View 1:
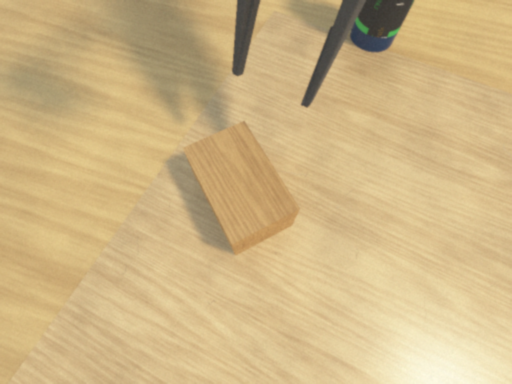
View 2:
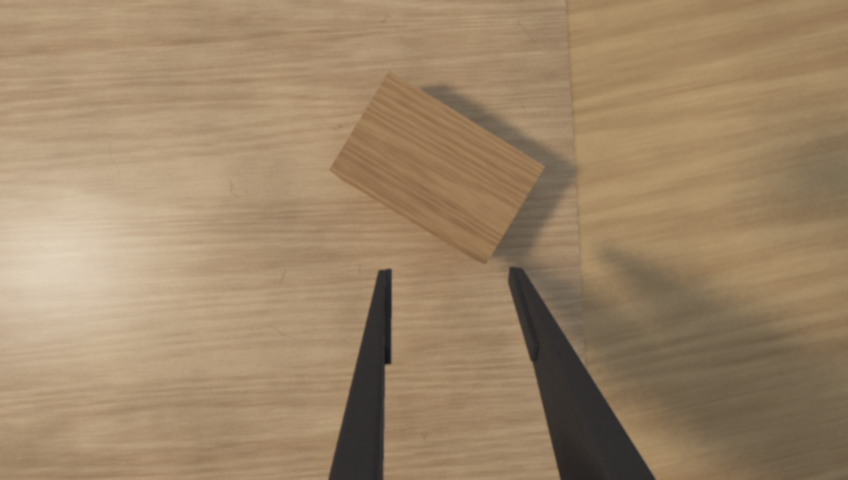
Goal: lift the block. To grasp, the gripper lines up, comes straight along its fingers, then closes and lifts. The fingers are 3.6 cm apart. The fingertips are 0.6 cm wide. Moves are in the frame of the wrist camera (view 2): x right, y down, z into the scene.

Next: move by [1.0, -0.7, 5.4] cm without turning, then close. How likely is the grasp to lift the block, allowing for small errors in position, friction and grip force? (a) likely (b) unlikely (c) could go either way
b

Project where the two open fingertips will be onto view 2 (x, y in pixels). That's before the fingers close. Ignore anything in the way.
[425, 251] and [514, 250]

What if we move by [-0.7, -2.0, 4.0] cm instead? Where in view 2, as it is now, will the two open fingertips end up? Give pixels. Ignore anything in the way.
[380, 215] and [475, 215]

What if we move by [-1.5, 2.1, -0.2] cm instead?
[341, 344] and [460, 341]
